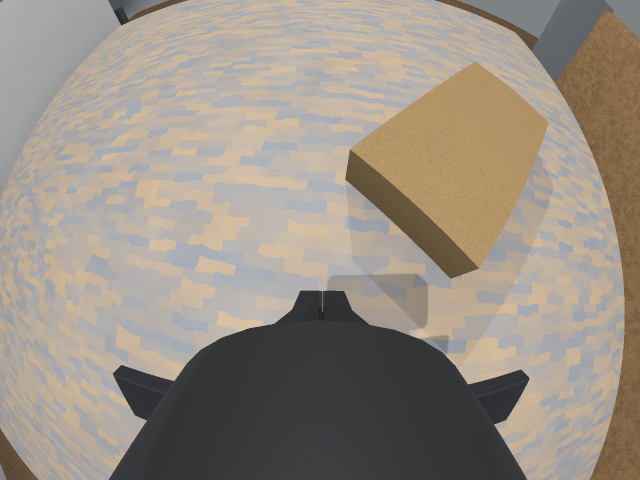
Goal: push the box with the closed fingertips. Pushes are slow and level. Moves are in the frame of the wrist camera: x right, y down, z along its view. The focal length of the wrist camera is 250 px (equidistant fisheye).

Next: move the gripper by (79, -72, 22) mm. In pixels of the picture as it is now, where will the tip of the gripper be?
(437, 184)

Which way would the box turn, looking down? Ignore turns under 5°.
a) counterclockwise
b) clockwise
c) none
c

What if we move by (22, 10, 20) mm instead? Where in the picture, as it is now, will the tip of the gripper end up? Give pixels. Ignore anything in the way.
(356, 311)
